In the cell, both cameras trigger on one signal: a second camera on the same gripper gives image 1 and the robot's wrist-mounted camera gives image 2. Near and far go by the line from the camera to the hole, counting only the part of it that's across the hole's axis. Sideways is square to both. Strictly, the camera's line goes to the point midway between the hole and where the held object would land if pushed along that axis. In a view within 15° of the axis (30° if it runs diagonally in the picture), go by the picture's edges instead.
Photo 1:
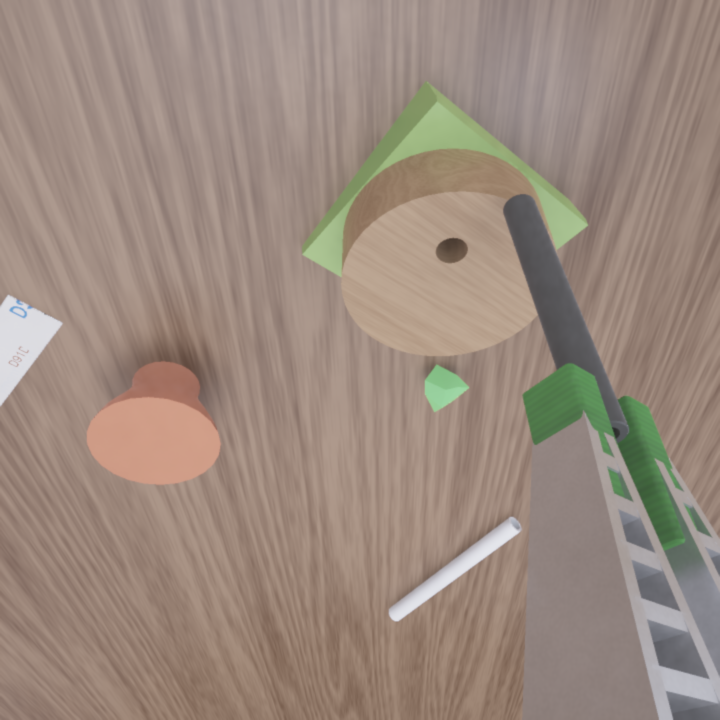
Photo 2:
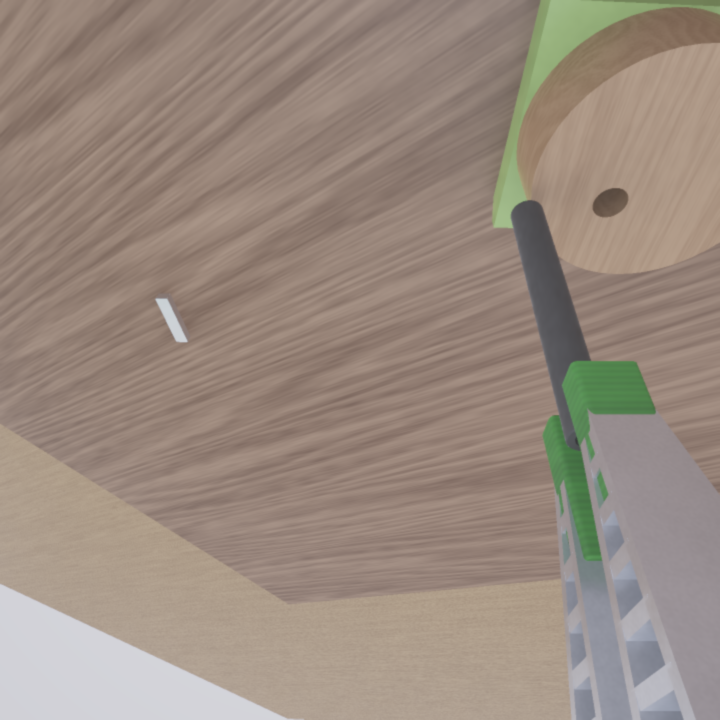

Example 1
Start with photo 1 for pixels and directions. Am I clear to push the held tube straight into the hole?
Not yet. Swing the held tube's tail end 2.4 degrees left, pivoting on its leading end. Shift the held tube 25.9 mm left and 17.3 mm away from the camera. Then slide it straight in.
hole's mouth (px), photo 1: [451, 250]
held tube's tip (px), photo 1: [519, 208]
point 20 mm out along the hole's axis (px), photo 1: [457, 286]
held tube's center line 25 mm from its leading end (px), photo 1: [536, 254]
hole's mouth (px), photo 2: [610, 202]
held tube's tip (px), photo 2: [526, 214]
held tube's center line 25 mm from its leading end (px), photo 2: [539, 259]
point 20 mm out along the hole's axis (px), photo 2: [627, 237]
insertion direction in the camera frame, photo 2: [0.00, -0.75, 0.66]
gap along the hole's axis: 8.5 mm
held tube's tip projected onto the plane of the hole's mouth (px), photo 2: [522, 199]
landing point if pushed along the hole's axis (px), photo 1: [515, 193]
